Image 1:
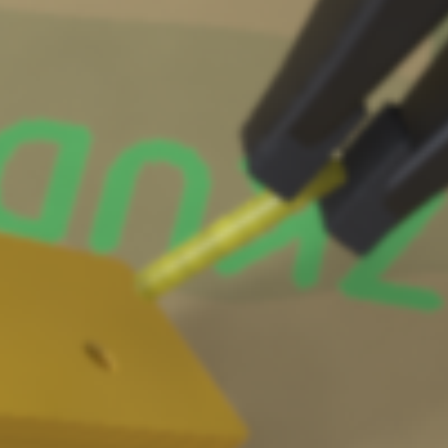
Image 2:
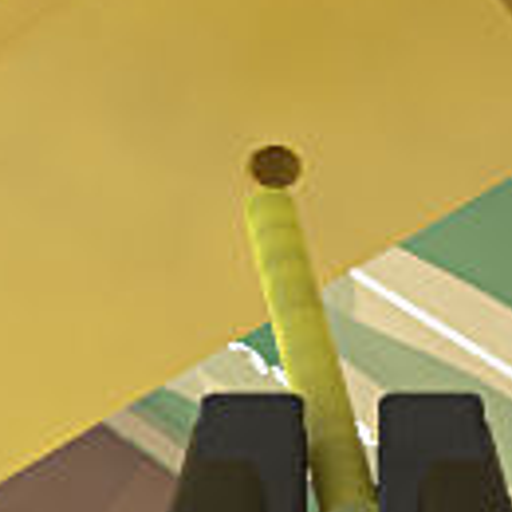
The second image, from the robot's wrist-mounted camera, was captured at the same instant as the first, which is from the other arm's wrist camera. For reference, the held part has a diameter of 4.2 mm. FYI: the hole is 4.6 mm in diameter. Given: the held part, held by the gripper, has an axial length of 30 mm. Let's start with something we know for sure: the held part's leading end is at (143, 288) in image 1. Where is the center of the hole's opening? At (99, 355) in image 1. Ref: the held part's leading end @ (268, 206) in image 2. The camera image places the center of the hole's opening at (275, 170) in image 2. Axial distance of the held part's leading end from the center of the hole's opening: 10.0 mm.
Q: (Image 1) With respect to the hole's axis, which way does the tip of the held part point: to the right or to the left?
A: left

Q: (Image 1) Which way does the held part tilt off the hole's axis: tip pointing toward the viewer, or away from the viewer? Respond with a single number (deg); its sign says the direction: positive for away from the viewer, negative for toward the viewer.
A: 6

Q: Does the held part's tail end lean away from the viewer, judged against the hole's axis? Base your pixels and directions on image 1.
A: no

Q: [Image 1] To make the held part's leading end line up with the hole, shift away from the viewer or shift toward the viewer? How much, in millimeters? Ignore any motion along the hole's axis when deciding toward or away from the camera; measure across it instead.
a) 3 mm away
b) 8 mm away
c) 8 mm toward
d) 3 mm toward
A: d

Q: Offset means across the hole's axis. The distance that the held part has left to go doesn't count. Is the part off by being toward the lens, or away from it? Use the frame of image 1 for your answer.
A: Away from the lens, 3 mm.
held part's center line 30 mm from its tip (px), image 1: (333, 168)
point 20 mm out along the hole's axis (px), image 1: (193, 243)
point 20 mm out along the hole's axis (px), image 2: (266, 311)
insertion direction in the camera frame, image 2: [-0.01, -0.56, 0.83]
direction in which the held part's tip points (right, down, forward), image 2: [-0.23, -0.69, 0.69]
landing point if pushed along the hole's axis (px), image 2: (273, 141)
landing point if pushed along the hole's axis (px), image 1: (97, 343)
